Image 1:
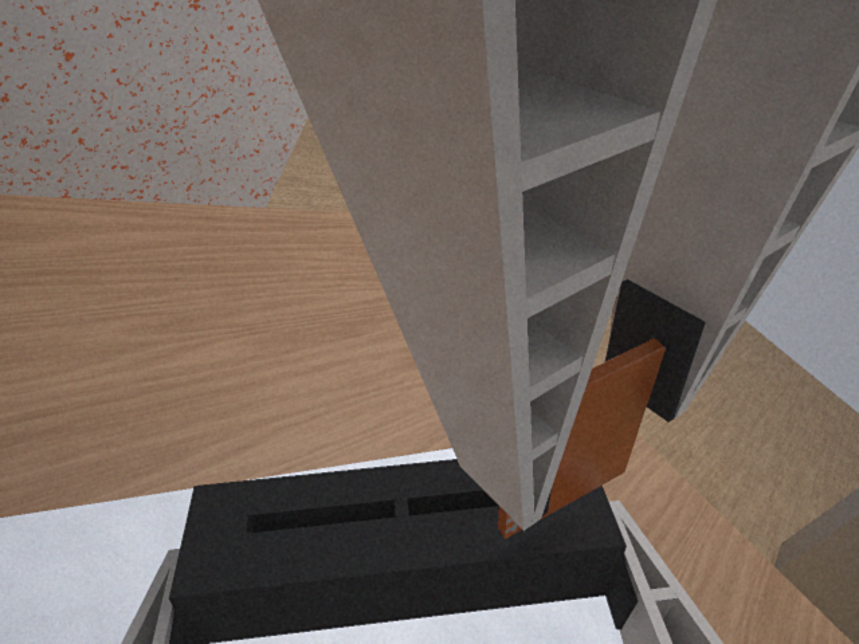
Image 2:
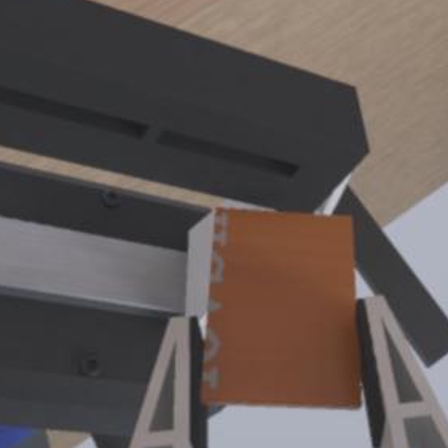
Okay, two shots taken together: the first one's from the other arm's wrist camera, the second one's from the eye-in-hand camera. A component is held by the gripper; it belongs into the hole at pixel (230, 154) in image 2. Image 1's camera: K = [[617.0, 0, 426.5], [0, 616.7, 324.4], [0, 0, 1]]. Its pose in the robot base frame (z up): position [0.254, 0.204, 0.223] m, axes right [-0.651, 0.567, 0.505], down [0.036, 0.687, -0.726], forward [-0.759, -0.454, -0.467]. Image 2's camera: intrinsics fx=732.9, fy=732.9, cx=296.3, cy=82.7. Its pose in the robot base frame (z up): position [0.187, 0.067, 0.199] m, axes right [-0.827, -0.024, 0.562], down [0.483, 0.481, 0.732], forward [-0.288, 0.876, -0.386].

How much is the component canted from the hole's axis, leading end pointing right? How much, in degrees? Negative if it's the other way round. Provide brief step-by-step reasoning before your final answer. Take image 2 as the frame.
Leading end at [283, 214]
30 mm back along its center line: [281, 391]
If it were straight, that would be at [301, 384]
The difference has a component of 20.1 px left
At about 6.74 px/mm, that's 20.1 / 6.74 = 3.0 mm
Its rear end leans asin(3.0 / 30) = 6° that way, so its leading end points right
Answer: +6
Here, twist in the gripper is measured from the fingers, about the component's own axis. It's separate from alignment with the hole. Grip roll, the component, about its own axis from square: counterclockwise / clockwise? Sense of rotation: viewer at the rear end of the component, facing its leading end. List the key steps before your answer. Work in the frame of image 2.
Across its leading end, its midline runs from [215, 209] to [350, 218]
Square in the fingers, that would run from [215, 214] to [351, 213]
So it's rolled about 9° clockwise
Answer: clockwise
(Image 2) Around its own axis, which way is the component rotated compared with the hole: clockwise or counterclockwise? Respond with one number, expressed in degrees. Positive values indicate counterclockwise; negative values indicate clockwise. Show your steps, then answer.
Across its leading end, its midline runs from [215, 209] to [350, 218]
Matched to the hole, that would run from [221, 197] to [341, 230]
So it's rolled about 21° counterclockwise
Answer: +21
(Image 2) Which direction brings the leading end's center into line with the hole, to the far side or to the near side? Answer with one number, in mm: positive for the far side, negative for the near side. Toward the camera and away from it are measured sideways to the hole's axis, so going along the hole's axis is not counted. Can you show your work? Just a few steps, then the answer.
Image 2: leading end at [283, 214], hole at [230, 154]
Image 1: leading end at [562, 500], hole at [480, 499]
Let g be the gap along the axis, d the offset away from image 2's camera, and s the offset to the right in image 2
s ≈ 8.3 mm
In image 2 it looks 10.9 mm out along the axis: 0.78 g + 0.63 d - 0.03 s = 10.9
In image 1 it looks 0.9 mm out along the axis: 0.58 g - 0.6 d + 0.55 s = 0.9
Solving: g = 5.3 mm, d = 11.2 mm
Answer: -11.2
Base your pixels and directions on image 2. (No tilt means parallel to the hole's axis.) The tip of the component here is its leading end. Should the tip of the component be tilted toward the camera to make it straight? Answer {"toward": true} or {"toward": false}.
{"toward": false}
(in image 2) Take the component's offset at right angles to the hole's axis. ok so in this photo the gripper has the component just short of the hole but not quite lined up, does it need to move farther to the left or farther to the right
farther to the left
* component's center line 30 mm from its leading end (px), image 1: [586, 386]
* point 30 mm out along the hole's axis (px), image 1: [486, 375]
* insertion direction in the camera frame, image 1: [0.02, 0.78, 0.62]
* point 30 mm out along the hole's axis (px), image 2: [239, 321]
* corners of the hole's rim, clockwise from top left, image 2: [163, 129], [301, 165], [291, 177], [155, 142]
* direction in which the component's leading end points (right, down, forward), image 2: [0.00, -0.77, 0.64]
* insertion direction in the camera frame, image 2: [-0.10, -0.71, 0.69]
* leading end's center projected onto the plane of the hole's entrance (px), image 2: [280, 189]
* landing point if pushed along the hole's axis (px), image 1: [559, 518]
